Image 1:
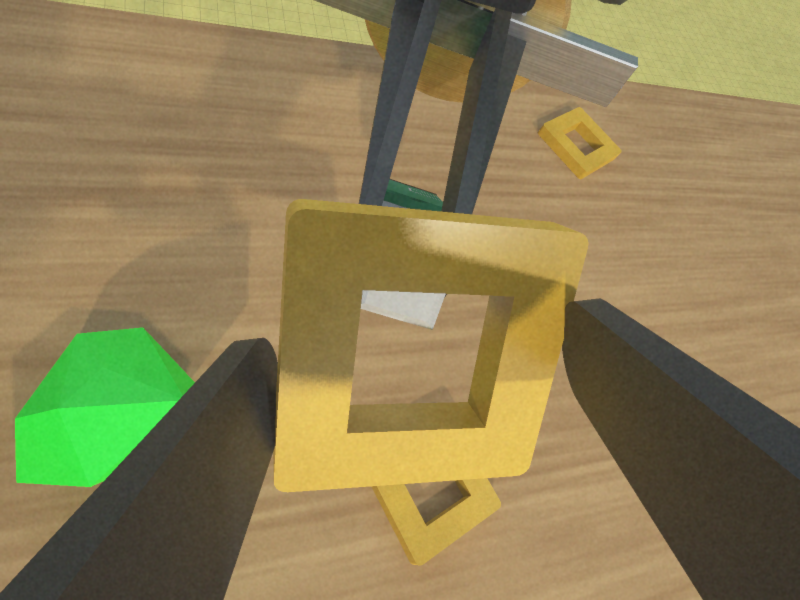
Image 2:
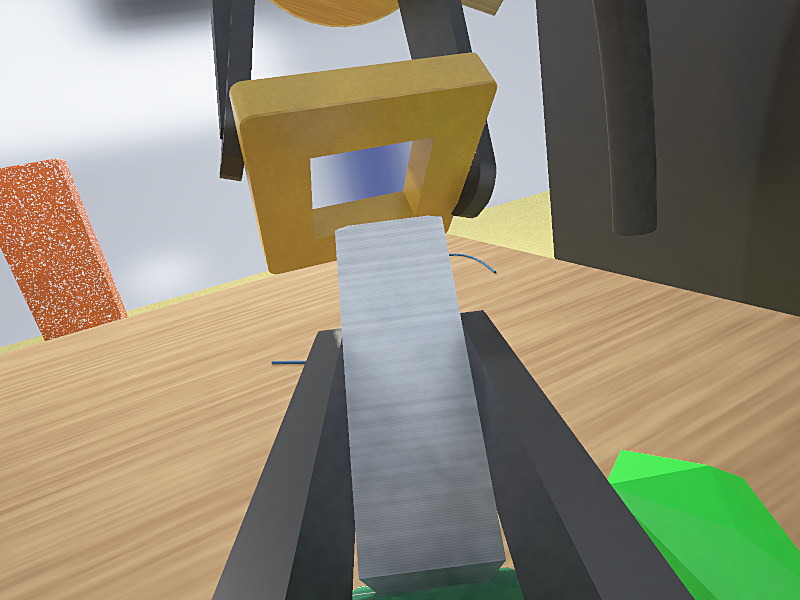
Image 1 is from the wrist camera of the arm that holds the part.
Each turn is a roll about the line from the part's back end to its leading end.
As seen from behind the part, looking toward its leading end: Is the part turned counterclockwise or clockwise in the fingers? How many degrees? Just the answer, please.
Clockwise, 15 deg
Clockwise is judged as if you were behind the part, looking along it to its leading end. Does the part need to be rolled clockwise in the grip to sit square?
No
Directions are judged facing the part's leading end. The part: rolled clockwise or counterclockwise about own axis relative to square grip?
Counterclockwise
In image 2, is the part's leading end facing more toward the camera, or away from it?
Toward
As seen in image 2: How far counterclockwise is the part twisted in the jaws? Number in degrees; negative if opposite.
15
